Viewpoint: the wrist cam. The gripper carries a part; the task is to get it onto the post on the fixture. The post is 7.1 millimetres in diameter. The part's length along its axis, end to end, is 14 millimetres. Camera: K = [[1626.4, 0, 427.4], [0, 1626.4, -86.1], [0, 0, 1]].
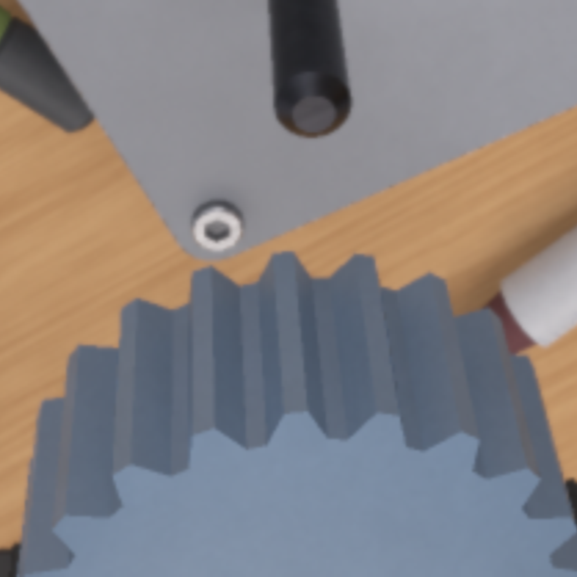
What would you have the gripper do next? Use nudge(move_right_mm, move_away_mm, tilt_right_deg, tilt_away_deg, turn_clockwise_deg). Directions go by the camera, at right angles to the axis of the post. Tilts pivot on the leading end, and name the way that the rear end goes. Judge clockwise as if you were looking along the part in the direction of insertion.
nudge(3.7, -3.0, -1, -2, 0)
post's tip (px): [313, 114]
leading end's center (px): [293, 454]
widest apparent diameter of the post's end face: 43 px
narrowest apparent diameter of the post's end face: 36 px
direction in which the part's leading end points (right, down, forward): [-0.13, -0.46, 0.88]
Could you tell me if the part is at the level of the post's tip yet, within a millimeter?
no
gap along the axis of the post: 38.5 mm
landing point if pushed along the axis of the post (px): [275, 146]
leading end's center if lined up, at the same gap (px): [343, 415]
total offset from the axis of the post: 4.8 mm
